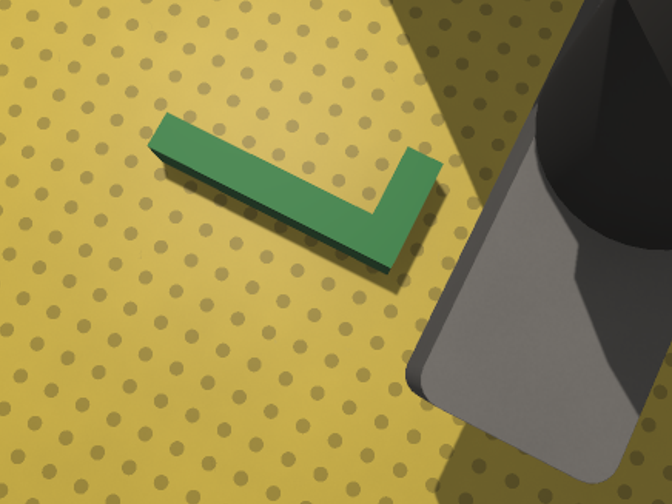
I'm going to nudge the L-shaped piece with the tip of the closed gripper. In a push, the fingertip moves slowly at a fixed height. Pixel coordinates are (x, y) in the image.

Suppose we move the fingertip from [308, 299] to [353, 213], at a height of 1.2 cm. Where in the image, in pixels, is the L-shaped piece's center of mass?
[307, 195]

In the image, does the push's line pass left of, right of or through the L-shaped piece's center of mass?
Right of it

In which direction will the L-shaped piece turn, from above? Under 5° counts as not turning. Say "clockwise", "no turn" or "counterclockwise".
counterclockwise
